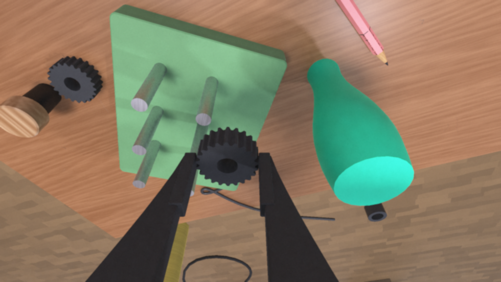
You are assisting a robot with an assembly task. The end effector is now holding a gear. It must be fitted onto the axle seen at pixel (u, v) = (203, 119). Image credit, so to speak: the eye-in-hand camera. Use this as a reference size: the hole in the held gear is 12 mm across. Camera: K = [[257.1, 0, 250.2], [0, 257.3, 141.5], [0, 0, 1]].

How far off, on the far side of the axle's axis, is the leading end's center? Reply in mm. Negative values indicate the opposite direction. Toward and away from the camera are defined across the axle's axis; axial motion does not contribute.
6.8
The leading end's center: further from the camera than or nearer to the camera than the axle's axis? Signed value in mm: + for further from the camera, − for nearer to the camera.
6.8
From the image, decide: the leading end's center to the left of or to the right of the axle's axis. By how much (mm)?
Right, 17.8 mm
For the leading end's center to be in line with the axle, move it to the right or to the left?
Left
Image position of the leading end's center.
x=228, y=150
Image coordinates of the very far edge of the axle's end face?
x=202, y=125
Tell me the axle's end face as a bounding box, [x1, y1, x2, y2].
[195, 113, 211, 125]
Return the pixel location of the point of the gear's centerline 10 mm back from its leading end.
x=227, y=162
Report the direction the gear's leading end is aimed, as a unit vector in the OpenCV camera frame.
[0.00, -0.66, 0.75]
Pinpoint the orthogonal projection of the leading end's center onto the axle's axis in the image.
x=199, y=136
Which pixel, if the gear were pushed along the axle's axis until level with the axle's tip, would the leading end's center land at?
x=230, y=132
